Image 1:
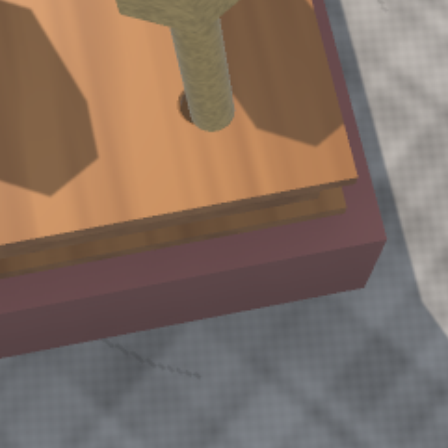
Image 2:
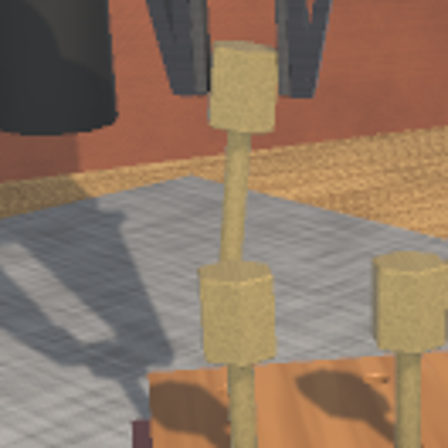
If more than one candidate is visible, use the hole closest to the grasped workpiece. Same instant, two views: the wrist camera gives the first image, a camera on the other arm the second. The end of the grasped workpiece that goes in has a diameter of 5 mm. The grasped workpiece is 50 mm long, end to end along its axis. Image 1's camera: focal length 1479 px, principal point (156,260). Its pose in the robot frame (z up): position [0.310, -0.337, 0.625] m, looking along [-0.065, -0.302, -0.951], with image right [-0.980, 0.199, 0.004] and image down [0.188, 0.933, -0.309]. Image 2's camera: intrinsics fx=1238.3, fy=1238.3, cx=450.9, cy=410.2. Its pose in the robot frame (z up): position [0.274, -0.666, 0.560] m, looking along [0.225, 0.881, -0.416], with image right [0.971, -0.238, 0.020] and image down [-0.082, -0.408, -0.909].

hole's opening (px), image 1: (201,104)
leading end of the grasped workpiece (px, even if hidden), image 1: (212,112)
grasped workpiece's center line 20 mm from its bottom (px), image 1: (196,32)
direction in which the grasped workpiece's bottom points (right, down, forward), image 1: [0.12, 0.31, 0.94]
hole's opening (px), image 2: (230,390)
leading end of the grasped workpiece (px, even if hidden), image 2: (229,277)
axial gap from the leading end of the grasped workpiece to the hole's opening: 22 mm
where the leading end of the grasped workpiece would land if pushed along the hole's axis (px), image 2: (234,371)
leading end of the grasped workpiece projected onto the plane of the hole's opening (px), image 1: (205,183)

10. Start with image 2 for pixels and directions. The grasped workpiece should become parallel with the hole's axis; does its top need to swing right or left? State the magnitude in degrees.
left, 7°

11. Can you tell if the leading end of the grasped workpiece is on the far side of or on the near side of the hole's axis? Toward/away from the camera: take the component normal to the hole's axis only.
far side

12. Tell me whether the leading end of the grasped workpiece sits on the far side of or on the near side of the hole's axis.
far side

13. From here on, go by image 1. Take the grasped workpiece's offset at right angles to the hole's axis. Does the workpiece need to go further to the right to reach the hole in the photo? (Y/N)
N
